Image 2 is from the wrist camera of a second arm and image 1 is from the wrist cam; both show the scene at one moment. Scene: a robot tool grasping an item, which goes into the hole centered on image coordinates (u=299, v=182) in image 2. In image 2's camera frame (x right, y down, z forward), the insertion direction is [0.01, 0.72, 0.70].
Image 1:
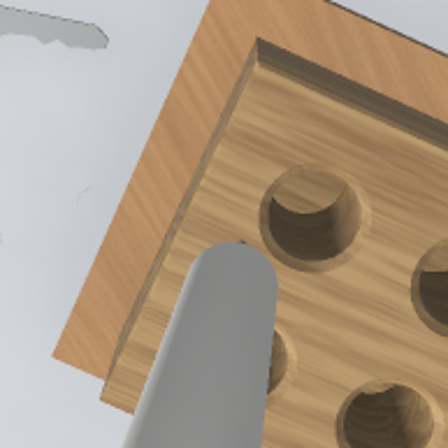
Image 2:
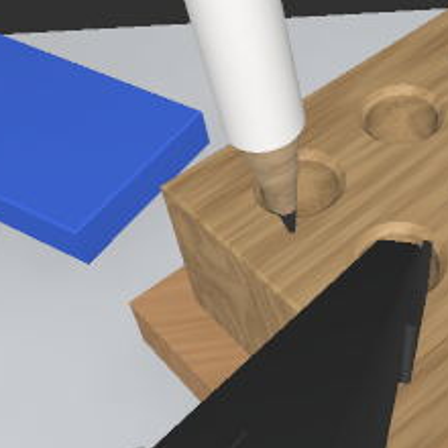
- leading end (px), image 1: (242, 244)
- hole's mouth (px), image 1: (314, 218)
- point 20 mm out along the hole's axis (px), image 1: (319, 244)
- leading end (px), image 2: (292, 230)
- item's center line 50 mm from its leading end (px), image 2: (247, 54)
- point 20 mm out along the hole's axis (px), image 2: (289, 117)
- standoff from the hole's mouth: 0.4 mm
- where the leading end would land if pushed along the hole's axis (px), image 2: (292, 231)
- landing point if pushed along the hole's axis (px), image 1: (242, 243)
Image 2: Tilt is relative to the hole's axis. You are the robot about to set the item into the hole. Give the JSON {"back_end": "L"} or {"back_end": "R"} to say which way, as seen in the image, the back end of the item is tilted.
{"back_end": "L"}
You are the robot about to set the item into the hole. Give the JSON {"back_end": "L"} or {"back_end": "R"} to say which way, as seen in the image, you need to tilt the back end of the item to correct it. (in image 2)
{"back_end": "R"}
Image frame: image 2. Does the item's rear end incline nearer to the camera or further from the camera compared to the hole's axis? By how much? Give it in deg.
nearer, 1°
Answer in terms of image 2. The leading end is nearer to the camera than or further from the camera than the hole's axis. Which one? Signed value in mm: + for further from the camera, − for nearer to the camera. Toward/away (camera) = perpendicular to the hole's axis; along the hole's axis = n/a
-14.3
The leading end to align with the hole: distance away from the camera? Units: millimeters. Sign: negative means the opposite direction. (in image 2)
14.3
